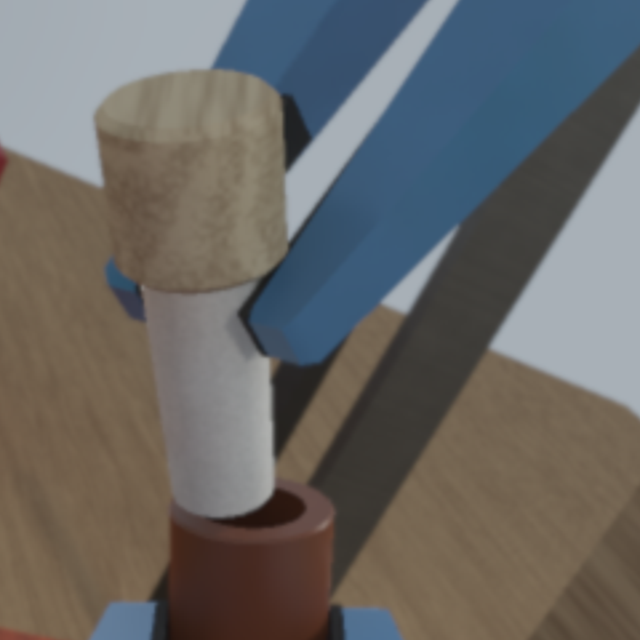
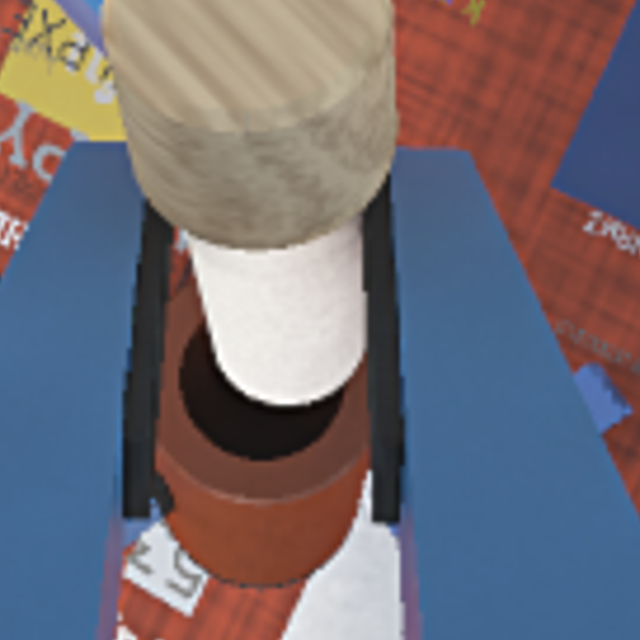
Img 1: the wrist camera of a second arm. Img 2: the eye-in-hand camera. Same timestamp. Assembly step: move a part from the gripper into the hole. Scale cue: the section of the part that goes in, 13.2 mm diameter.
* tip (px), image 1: (222, 486)
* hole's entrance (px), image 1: (251, 505)
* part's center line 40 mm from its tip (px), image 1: (192, 164)
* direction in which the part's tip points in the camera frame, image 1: [0.07, 0.79, 0.61]
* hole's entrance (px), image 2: (262, 376)
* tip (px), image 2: (289, 333)
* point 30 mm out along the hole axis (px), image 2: (264, 278)
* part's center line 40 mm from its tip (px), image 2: (252, 57)
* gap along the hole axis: 2.8 mm
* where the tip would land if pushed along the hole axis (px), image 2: (289, 341)
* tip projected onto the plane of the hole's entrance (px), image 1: (222, 507)
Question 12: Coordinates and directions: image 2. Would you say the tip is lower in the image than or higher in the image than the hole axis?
higher
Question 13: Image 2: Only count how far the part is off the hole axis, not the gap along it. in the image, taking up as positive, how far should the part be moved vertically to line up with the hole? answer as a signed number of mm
-2.9 mm
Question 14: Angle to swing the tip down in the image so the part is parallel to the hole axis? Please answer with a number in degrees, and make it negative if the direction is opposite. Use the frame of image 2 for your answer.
-13
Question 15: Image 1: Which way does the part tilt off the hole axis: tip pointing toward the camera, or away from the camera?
away
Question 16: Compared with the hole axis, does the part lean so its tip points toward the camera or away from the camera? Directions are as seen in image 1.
away
